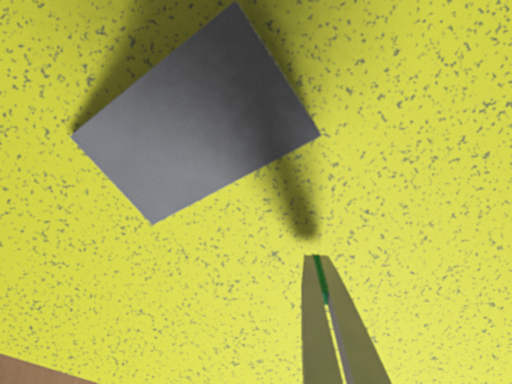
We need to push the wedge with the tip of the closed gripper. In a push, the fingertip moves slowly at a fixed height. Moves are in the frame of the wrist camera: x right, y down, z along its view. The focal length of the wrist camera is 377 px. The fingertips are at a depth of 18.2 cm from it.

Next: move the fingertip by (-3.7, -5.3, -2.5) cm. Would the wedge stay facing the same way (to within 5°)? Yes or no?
Yes

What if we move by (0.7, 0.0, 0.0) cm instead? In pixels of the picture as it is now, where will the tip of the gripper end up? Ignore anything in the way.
(329, 259)
